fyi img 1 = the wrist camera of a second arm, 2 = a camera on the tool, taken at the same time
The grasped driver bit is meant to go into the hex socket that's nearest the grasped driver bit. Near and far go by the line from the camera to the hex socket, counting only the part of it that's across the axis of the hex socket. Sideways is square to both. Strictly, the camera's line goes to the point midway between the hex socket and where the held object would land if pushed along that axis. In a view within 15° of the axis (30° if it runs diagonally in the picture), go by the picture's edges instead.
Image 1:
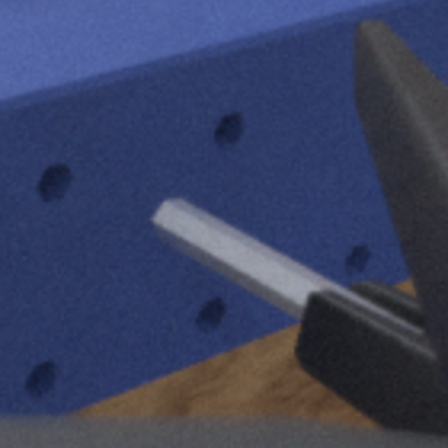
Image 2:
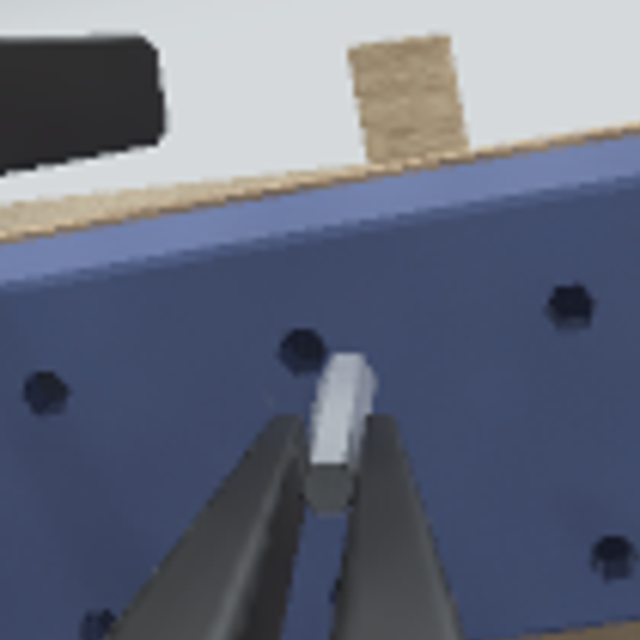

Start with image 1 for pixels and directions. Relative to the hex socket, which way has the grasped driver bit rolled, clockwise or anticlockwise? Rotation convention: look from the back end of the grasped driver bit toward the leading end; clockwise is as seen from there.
clockwise

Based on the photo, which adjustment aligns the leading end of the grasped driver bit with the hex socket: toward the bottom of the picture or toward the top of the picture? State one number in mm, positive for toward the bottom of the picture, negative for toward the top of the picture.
3.7

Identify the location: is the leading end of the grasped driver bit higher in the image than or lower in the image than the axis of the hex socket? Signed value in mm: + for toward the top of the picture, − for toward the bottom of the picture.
3.7

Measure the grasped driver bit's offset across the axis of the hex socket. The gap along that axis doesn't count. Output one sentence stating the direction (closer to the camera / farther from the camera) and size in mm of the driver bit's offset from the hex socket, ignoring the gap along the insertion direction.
The driver bit is 4.9 mm farther from the camera.

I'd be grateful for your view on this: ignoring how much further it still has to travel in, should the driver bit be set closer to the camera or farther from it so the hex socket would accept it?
closer

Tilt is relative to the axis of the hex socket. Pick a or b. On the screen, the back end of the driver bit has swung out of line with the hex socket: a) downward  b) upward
b
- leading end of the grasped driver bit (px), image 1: (166, 216)
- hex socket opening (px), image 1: (55, 183)
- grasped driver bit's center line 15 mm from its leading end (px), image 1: (261, 270)
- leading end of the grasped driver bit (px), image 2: (348, 377)
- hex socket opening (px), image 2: (302, 352)
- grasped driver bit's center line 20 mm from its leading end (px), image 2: (337, 433)
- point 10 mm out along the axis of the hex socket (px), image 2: (289, 377)
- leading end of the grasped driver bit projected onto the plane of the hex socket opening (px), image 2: (362, 344)
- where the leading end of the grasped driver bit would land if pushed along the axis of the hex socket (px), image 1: (96, 172)
